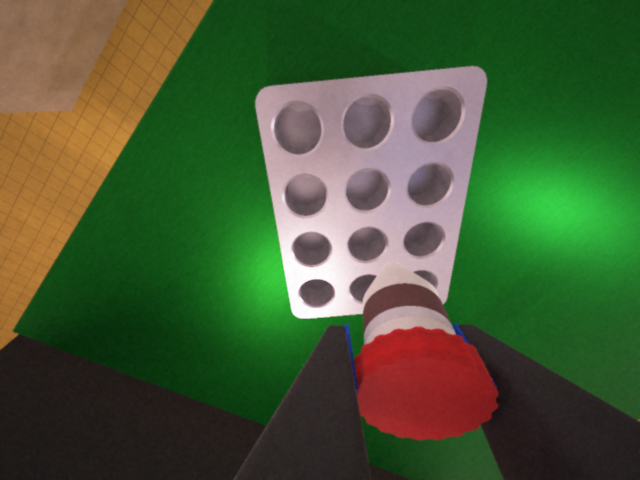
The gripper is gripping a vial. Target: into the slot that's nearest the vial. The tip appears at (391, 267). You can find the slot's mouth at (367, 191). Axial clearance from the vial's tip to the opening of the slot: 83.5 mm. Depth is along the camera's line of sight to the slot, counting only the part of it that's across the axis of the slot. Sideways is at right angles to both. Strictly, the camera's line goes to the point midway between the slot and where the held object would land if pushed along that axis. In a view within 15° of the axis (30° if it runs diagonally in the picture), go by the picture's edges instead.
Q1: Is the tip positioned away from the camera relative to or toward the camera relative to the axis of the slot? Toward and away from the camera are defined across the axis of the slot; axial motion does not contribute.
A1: away

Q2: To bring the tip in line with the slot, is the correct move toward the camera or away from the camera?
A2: toward

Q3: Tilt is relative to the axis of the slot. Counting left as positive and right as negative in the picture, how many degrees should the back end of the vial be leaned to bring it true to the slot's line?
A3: -6.7°

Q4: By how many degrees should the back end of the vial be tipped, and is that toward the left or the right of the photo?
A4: 6.7°, toward the right.

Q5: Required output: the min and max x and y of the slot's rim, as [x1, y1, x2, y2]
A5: [346, 170, 388, 211]

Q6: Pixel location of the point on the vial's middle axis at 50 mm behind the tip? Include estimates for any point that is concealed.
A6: (415, 371)

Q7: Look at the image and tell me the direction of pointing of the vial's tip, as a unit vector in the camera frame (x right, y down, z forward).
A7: [0.11, -0.47, 0.88]

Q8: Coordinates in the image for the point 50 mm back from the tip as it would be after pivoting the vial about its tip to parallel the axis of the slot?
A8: (440, 372)

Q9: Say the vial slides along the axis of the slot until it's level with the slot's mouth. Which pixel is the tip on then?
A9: (361, 202)
